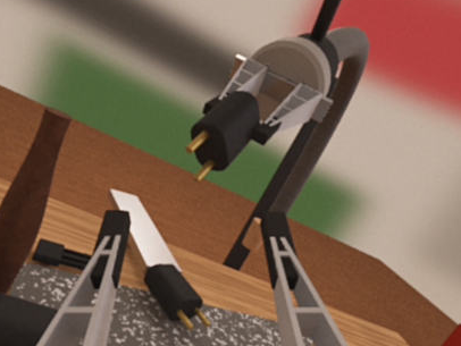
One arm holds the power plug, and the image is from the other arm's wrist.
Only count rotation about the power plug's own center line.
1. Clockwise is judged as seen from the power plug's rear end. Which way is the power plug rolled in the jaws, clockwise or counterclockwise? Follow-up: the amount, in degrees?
clockwise, 25 degrees
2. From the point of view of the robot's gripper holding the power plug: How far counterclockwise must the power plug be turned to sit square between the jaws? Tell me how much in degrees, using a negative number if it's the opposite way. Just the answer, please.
25
